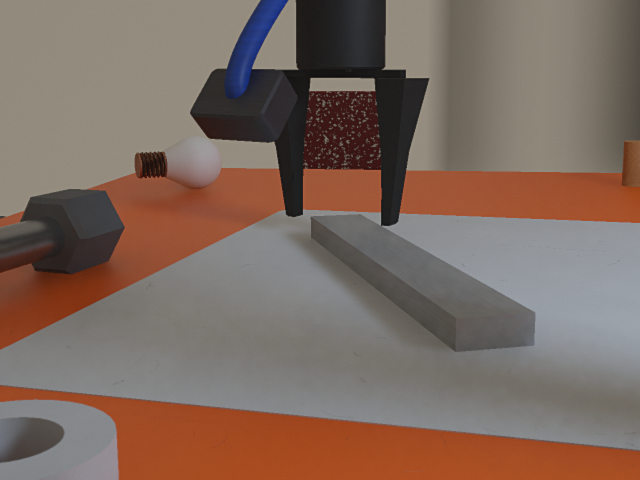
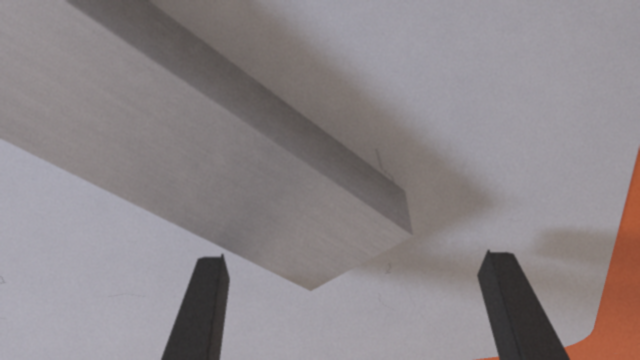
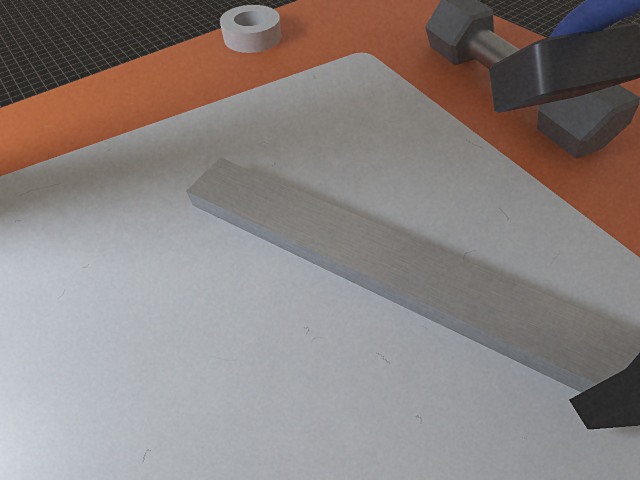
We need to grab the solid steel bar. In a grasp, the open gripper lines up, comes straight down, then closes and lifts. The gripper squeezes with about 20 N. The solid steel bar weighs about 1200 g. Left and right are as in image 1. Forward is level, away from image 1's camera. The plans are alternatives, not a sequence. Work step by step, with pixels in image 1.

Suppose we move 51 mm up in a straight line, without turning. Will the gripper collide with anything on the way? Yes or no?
Path of the gripper's tip: (340, 220) to (340, 149)
Height above the table: 10 mm to 62 mm
Nothing is in the way.
Answer: No

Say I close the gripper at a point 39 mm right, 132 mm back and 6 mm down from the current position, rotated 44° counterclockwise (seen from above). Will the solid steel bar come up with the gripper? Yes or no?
Open fingertips: (352, 271) and (470, 265)
Their height above the table: 5 mm
Way in: clear.
The fingers overlap it by 10 mm from their tips.
Width at the pads: 36 mm
Once gripped, the pads press on it head-on.
Weight: about 1200 g
Center of mass: (395, 265), 3 mm horizontally from the middle of where it's gripped
The pads can hold that.
Answer: Yes

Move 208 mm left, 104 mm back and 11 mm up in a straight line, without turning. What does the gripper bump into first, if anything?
Path of the gripper's tip: (340, 220) to (1, 232)
Height above the table: 10 mm to 22 mm
After 9 mm, a finger hits the solid steel bar at (370, 220).
Answer: The solid steel bar

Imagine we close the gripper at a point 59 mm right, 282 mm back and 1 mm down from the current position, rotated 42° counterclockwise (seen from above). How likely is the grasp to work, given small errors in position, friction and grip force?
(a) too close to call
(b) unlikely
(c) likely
Open fingertips: (415, 341) and (578, 330)
Their height above the table: 9 mm
Way in: clear.
Between the pads: nothing. They close 4 mm to the side of it.
Answer: b

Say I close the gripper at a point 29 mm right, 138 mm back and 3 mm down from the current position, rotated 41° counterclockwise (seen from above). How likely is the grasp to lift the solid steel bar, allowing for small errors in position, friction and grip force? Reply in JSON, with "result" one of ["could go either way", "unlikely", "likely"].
Open fingertips: (334, 268) and (456, 263)
Their height above the table: 7 mm
Way in: clear.
The fingers overlap it by 8 mm from their tips.
Width at the pads: 37 mm
Once gripped, the pads press on it head-on.
Weight: about 1200 g
Center of mass: (395, 265), 0 mm horizontally from the middle of where it's gripped
The pads can hold that.
Answer: {"result": "likely"}

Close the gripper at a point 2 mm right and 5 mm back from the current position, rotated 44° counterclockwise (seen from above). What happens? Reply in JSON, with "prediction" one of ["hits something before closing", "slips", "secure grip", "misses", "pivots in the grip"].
Open fingertips: (294, 223) and (392, 219)
Their height above the table: 10 mm
Way in: clear.
The fingers overlap it by 5 mm from their tips.
Width at the pads: 36 mm
Once gripped, the pads press on it head-on.
Weight: about 1200 g
Center of mass: (395, 265), 134 mm horizontally from the middle of where it's gripped
That's more twist than the pads can resist.
Answer: {"prediction": "pivots in the grip"}
